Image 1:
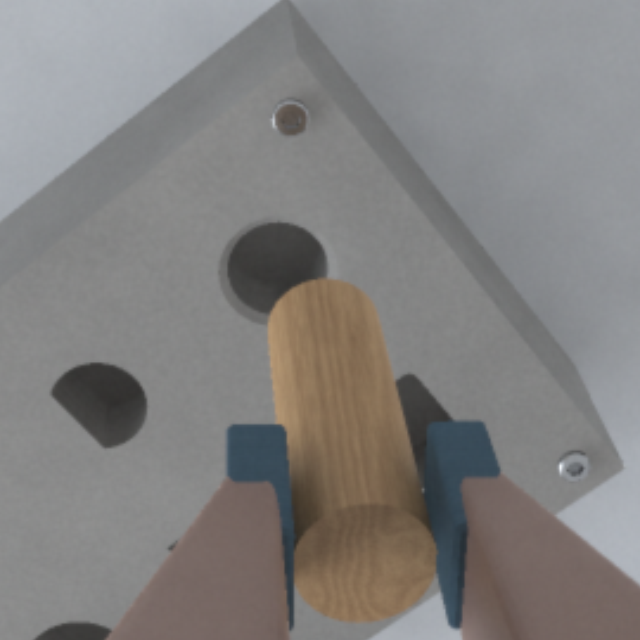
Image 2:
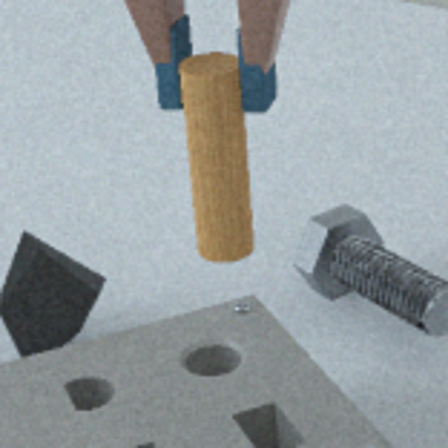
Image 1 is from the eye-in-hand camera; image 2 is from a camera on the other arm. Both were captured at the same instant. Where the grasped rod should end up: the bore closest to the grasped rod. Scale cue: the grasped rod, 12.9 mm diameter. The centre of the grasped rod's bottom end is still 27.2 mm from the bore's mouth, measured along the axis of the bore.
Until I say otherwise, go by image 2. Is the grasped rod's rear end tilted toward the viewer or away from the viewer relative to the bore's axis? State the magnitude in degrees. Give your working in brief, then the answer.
Tip at (225, 247)
30 mm back along its center line: (215, 127)
If it were straight, that would be at (215, 124)
The difference has a component of 2.6 px toward the viewer
At about 1.82 px/mm, that's 2.6 / 1.82 = 1.4 mm
Its rear end leans asin(1.4 / 30) = 3° that way, so its tip points away from the viewer
So: 3° toward
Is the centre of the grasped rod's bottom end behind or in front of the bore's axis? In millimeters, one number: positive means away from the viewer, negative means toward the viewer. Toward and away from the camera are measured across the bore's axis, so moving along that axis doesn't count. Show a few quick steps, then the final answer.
Image 2: tip at (225, 247), bore at (212, 356)
Image 1: tip at (323, 329), bore at (278, 272)
Let g be the gap along the axis, d the offset away from image 2's camera, and s the offset to the right in image 2
s ≈ 5.4 mm
In image 2 it looks 24.0 mm out along the axis: 0.83 g + 0.56 d - 0.01 s = 24.0
In image 1 it looks 6.9 mm out along the axis: 0.39 g - 0.89 d - 0.22 s = 6.9
Solving: g = 27.1 mm, d = 2.8 mm
So: +2.8
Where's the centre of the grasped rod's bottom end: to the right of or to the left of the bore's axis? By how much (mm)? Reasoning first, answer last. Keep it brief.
Tip at (225, 247), bore at (212, 356)
Gap along the axis ≈ 27.2 mm
Pushed straight in, it lands at (235, 348)
Its miss has a component of 22.9 px to the right
Scale that way ≈ 4.27 px/mm
Offset = 22.9 / 4.27 = 5.4 mm
So: 5.4 mm right
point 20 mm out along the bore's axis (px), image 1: (284, 337)
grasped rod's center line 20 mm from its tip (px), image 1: (339, 420)
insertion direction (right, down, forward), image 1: [-0.09, -0.44, 0.89]
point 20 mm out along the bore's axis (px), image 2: (205, 283)
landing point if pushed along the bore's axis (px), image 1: (310, 241)
